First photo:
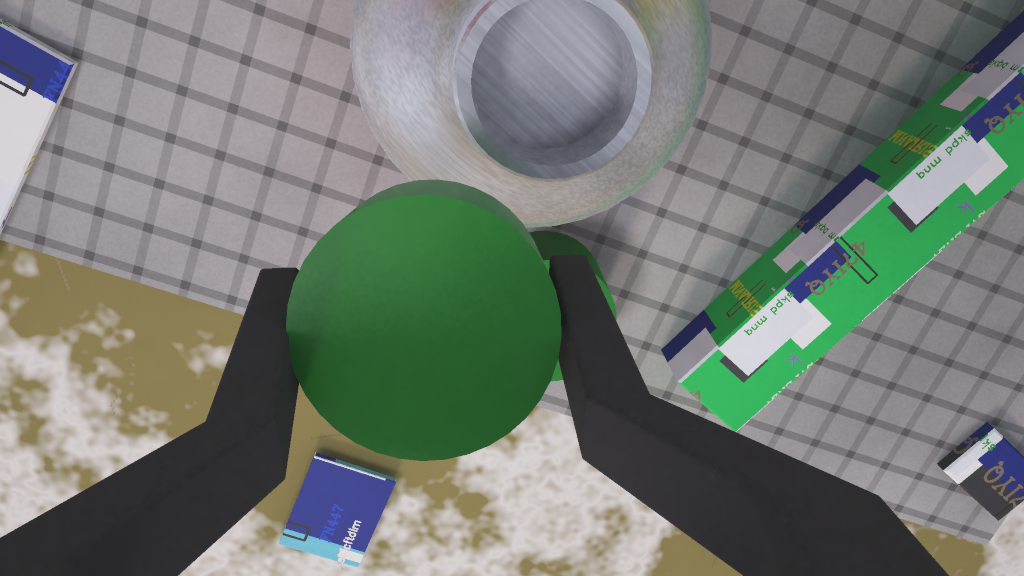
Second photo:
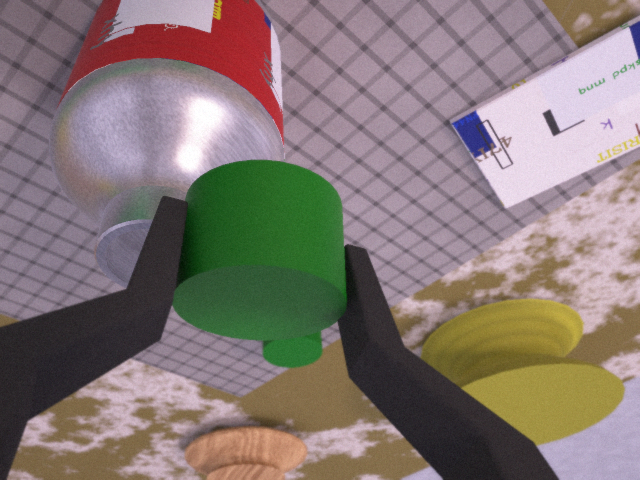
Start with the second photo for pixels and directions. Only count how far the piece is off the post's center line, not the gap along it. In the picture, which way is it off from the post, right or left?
right
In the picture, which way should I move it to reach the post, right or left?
left
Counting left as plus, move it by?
22.2 mm
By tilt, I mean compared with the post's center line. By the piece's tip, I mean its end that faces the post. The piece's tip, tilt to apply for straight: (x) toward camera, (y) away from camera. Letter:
y
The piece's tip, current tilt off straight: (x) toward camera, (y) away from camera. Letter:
x
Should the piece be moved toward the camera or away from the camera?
away from the camera
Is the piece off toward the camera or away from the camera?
toward the camera
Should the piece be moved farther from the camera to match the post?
Yes
